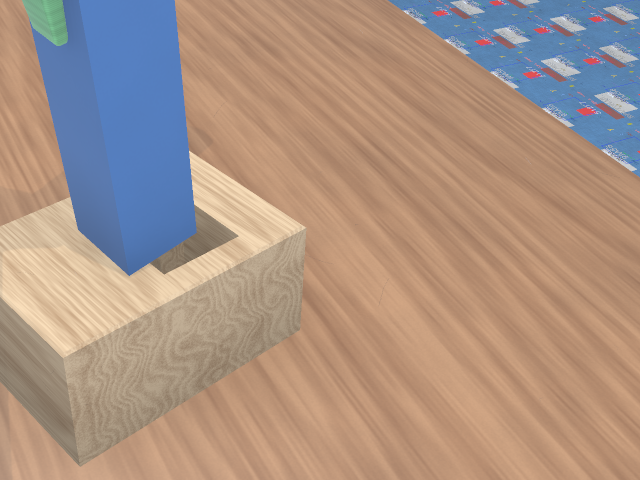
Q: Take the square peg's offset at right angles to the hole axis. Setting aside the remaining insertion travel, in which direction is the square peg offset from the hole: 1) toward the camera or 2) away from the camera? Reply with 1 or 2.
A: 1
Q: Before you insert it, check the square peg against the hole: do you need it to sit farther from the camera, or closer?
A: Farther
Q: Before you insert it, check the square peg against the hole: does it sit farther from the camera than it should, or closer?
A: Closer
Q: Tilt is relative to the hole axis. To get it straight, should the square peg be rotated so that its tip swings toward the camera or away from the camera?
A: Toward the camera
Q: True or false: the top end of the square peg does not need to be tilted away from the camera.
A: False
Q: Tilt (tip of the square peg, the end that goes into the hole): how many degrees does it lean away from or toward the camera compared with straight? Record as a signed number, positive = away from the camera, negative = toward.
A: 9°
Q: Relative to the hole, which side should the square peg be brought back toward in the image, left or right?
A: Right
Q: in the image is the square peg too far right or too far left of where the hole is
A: too far left
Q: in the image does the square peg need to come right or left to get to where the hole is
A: right
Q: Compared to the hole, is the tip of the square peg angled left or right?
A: Right.
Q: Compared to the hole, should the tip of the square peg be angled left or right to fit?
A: Left.
